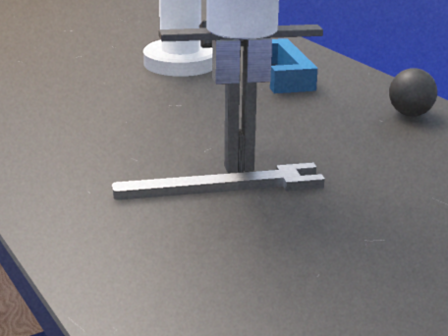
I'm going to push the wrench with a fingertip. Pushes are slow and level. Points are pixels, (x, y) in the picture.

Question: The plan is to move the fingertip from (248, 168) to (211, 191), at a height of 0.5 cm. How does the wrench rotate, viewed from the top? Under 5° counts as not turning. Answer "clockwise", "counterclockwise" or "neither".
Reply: neither

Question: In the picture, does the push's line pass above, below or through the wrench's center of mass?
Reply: Through it

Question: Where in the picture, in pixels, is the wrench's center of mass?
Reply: (228, 182)

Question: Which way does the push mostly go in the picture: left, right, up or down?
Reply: left
